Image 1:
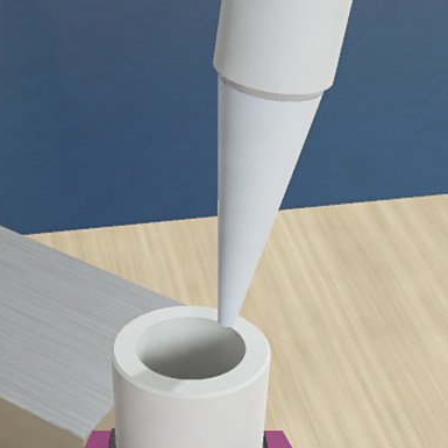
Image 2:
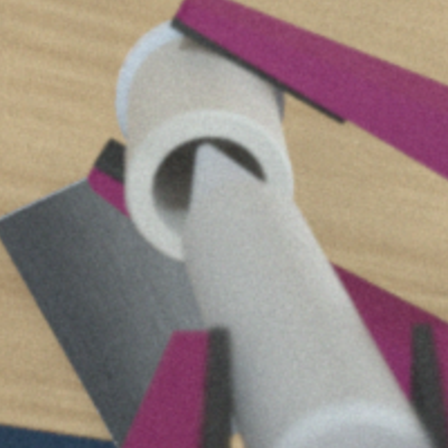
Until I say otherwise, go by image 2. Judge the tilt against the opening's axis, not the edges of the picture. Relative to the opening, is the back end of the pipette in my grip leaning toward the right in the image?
Yes
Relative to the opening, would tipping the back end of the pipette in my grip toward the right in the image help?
No
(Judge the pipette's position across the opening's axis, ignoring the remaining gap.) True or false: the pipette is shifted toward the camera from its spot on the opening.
True
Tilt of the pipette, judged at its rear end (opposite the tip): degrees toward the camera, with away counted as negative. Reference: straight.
4°
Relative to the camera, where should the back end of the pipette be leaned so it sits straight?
Away from the camera
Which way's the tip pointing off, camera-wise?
Away from the camera.
